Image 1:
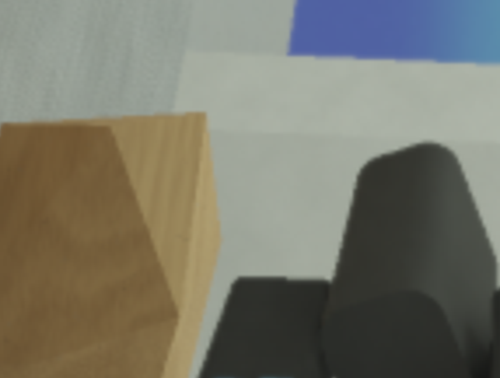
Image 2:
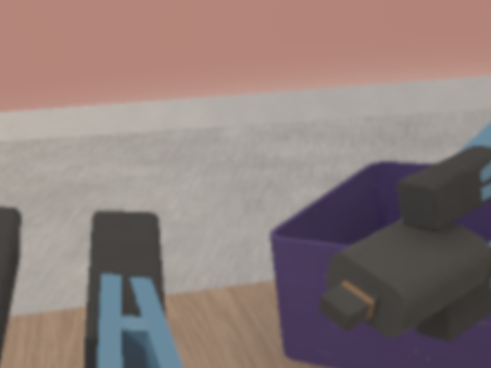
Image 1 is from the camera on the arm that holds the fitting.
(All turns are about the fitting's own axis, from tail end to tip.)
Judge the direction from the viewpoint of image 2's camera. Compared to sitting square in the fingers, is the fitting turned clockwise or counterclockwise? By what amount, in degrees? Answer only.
clockwise, 21.1°
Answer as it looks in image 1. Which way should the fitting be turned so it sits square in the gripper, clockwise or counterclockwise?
clockwise
